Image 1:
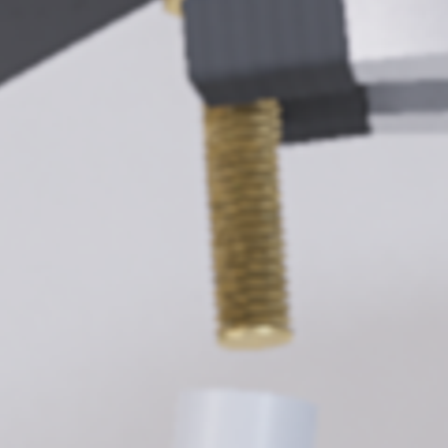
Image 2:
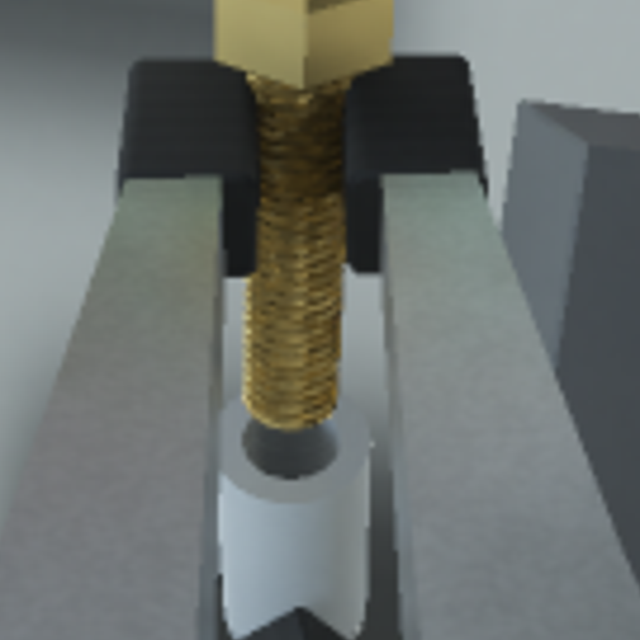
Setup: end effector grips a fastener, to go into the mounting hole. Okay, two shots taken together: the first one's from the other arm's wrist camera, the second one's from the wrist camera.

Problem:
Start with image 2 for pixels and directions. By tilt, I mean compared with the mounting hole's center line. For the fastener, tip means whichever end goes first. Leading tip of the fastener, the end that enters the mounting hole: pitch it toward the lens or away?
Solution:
Away

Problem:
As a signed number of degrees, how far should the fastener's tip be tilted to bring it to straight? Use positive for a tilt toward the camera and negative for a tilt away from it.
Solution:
-10°

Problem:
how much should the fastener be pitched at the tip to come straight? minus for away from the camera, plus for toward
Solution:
-10°

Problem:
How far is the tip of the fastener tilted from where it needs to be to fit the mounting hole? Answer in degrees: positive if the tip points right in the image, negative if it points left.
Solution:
-2°
